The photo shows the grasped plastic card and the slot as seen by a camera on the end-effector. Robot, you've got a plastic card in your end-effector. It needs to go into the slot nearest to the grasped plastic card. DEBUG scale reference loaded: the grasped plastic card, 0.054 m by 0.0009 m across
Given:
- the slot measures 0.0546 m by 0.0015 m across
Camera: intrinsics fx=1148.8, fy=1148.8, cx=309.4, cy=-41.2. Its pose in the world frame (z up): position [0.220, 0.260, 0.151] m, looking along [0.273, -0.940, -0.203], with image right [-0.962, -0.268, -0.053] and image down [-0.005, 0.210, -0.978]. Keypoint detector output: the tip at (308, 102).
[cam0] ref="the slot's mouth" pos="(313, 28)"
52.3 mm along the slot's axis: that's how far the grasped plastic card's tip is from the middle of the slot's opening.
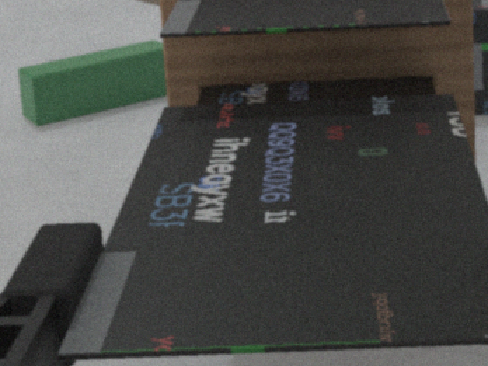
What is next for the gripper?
It's lined up and straight, so slide it straight in.

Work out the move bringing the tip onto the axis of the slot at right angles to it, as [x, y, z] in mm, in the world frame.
[0.0, 0.0, 0.0]

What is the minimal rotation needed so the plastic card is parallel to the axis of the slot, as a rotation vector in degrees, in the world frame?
[0, 0, 0]

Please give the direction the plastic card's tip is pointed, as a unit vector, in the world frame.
[0.25, -0.97, 0.00]

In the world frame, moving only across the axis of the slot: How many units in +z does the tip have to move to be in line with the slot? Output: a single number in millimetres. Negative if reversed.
0.0
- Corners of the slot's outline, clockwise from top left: (199, 30), (428, 20), (428, 26), (200, 36)
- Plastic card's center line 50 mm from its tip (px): (301, 215)
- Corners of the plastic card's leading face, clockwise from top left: (171, 106), (445, 93), (445, 98), (172, 110)
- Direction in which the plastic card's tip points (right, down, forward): [0.02, -0.21, 0.98]
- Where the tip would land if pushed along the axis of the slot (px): (313, 28)
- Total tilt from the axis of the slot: 0°
